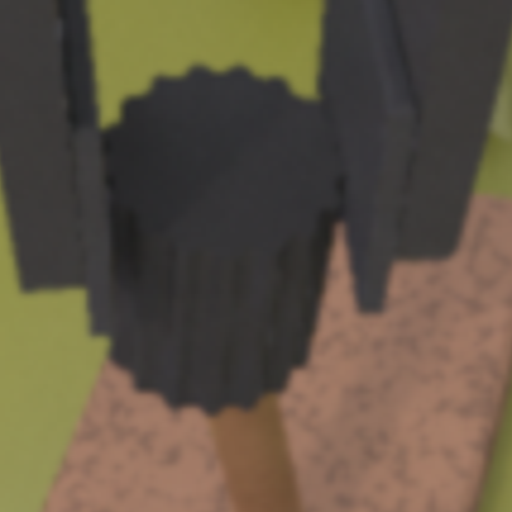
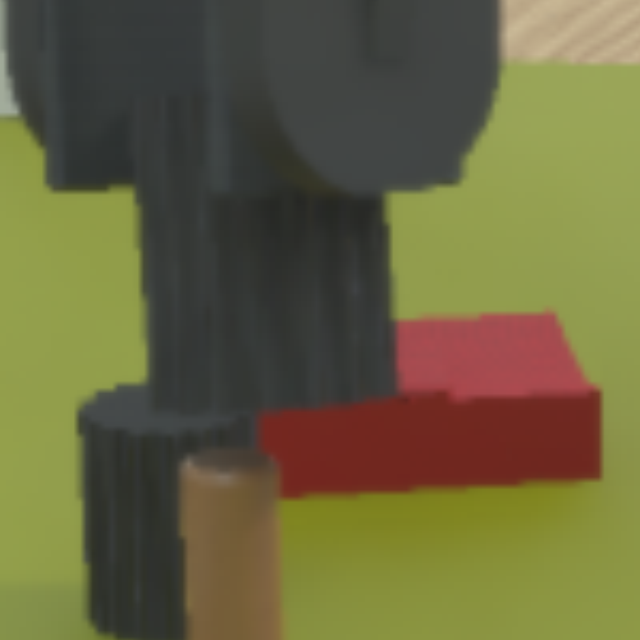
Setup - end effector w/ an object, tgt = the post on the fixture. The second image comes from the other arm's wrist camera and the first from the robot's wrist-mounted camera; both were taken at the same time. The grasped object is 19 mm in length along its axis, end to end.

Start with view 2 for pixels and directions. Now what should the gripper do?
Swing the object's upper end 14° toward the camera, pivoting on its bottom. Shift the object 3.0 mm left and 1.7 mm toward the camera. Then push it straight on.
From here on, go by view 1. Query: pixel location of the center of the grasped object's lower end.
(208, 322)
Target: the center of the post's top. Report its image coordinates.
(217, 310)
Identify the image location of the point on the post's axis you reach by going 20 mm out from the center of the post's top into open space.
(165, 122)
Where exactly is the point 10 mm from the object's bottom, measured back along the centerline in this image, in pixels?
(216, 242)
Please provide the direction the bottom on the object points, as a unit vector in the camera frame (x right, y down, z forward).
[0.08, 0.47, 0.88]
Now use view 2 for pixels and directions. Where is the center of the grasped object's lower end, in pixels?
(275, 402)
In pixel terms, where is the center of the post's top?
(229, 459)
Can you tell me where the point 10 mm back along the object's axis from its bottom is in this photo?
(264, 241)
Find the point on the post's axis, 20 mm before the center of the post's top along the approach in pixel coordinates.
(217, 144)
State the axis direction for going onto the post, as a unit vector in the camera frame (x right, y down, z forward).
[0.00, 0.96, 0.28]
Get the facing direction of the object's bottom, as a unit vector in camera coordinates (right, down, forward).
[0.06, 1.00, 0.05]
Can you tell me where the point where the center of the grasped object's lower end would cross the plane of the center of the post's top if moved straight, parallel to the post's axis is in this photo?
(277, 448)
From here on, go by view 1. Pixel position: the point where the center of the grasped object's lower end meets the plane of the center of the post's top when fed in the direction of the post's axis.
(215, 347)
